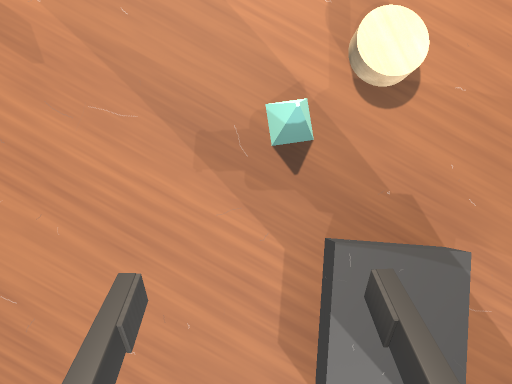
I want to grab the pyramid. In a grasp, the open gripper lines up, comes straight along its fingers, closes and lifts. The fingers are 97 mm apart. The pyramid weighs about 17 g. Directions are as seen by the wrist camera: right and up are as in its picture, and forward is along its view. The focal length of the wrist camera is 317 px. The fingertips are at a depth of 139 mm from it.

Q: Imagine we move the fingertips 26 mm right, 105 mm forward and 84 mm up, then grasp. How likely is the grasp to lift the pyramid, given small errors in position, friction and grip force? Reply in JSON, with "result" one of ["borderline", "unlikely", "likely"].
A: {"result": "borderline"}

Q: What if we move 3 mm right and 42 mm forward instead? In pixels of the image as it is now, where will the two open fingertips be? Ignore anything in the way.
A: (175, 264) and (346, 262)

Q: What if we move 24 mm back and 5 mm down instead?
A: (121, 321) and (390, 316)

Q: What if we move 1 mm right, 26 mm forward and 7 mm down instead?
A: (165, 286) and (352, 283)

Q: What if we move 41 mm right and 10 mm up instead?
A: (239, 264) and (459, 260)
